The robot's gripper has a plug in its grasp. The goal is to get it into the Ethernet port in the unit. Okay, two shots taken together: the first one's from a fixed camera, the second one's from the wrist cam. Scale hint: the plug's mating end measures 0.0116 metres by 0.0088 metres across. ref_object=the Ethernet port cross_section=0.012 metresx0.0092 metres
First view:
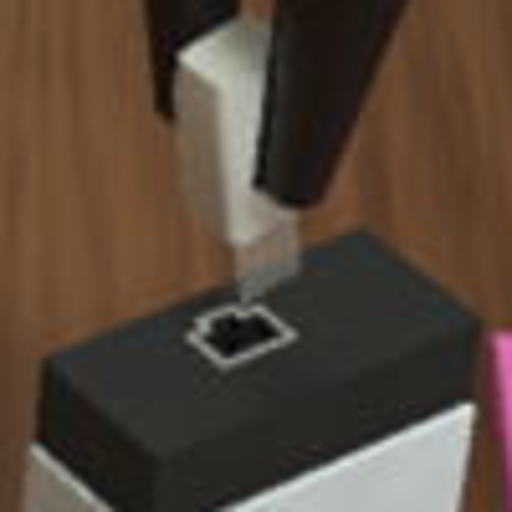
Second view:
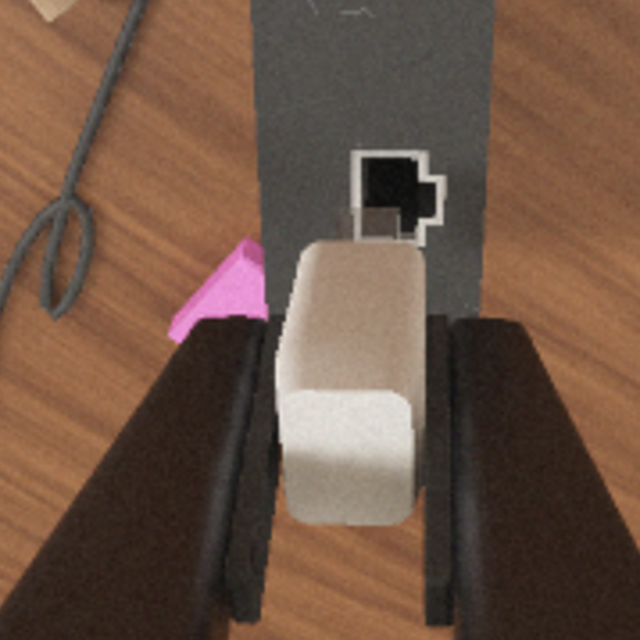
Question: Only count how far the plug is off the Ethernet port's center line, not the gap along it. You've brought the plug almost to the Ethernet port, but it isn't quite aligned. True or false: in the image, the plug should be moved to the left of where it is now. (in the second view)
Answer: False
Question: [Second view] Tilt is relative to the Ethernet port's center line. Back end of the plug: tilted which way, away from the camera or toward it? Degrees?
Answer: Toward the camera, 11.5°
